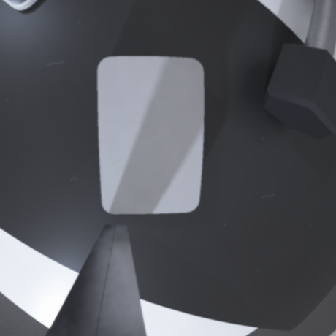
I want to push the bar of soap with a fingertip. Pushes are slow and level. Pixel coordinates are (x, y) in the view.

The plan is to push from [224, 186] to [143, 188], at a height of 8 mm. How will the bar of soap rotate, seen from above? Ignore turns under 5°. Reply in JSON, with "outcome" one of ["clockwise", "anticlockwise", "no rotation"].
{"outcome": "clockwise"}
